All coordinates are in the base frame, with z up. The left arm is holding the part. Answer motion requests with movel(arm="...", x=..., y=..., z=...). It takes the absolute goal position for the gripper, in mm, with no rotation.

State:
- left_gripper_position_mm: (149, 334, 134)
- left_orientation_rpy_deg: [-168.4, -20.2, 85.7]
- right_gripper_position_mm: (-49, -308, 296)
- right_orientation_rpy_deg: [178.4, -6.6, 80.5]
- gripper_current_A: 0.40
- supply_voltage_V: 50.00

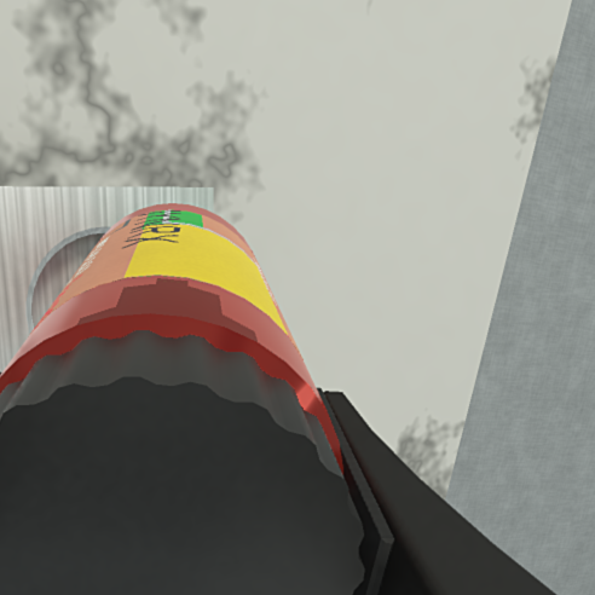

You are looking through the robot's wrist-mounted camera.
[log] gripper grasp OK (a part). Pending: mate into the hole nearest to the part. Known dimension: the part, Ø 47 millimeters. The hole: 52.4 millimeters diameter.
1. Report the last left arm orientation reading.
[-168.4, -20.2, 85.7]

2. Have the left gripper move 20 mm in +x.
movel(arm="left", x=169, y=334, z=134)
